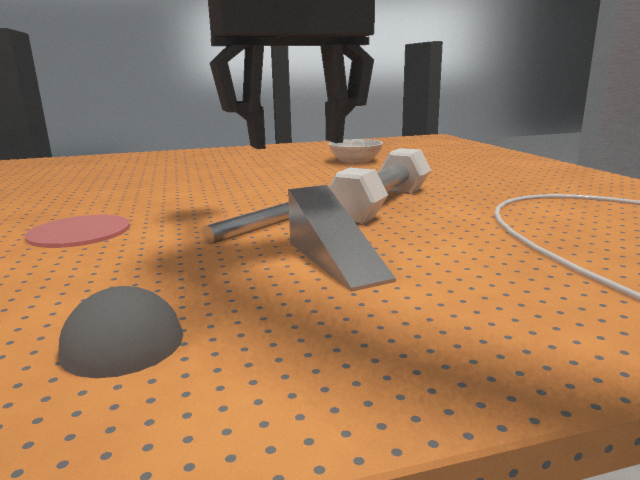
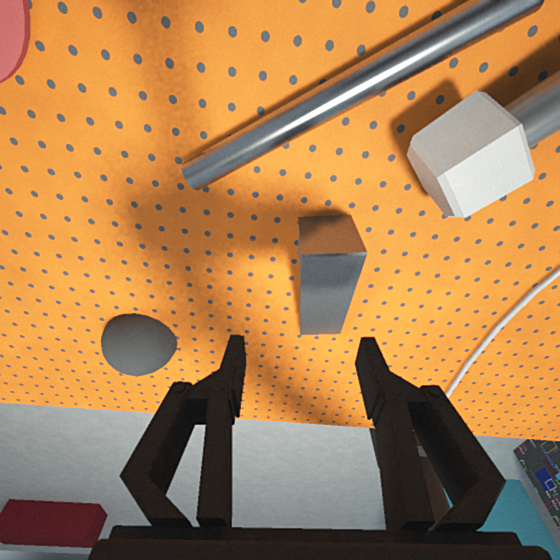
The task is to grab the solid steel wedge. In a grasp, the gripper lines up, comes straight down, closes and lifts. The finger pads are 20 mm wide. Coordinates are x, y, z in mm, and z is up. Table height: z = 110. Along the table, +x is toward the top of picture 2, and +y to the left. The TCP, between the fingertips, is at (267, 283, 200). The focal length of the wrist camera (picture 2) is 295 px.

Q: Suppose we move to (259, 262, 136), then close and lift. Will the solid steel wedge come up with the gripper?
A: Yes.

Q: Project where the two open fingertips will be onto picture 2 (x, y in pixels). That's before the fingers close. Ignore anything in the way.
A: (287, 284) and (367, 285)

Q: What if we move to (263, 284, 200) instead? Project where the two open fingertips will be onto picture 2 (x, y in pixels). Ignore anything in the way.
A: (242, 354) and (352, 355)
